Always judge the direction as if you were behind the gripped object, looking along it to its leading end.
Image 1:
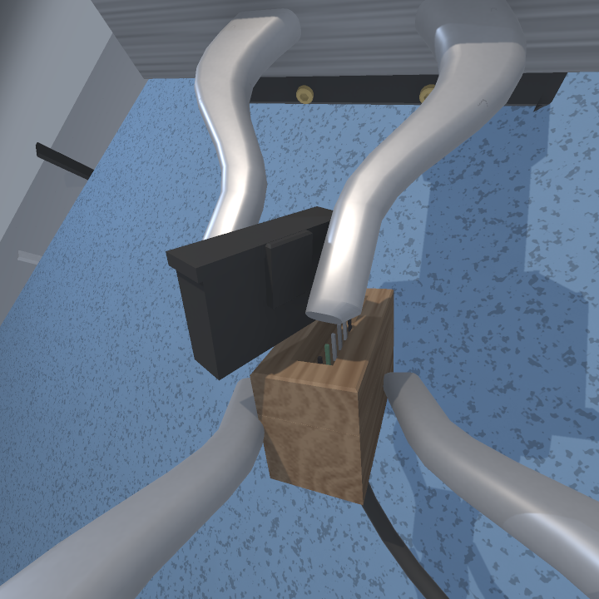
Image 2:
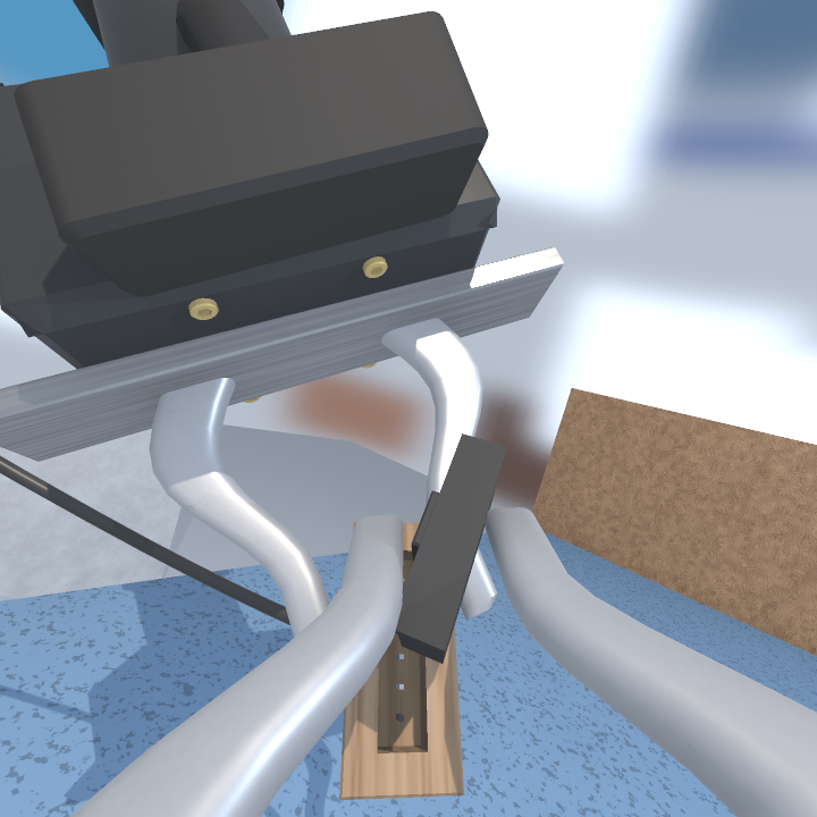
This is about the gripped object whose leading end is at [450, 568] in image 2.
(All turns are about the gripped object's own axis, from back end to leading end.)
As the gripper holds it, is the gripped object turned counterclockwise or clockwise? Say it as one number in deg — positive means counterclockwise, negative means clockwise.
-24
